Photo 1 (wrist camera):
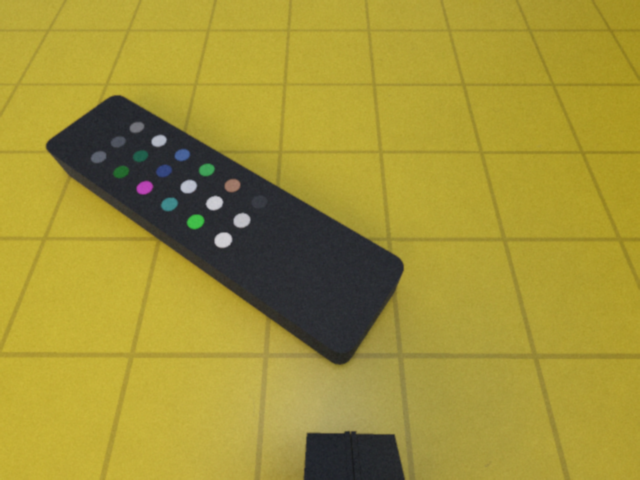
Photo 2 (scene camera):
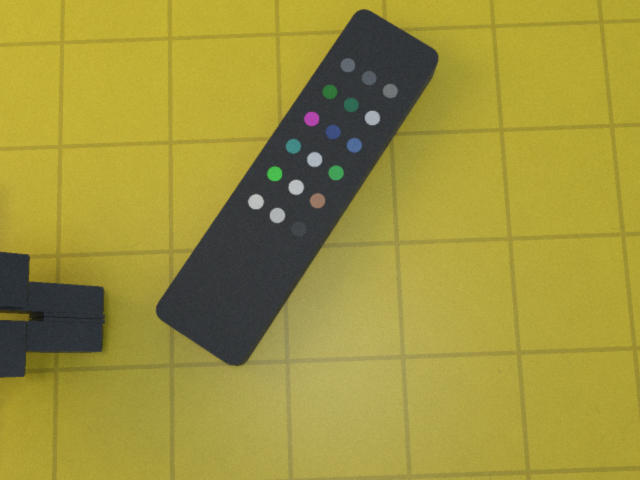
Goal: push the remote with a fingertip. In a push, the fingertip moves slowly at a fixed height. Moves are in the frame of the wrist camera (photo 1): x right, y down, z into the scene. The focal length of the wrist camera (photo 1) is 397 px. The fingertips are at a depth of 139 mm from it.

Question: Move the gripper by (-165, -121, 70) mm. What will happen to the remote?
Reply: It slides along with almost no turn.

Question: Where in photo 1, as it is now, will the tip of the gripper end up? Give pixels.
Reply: (26, 148)
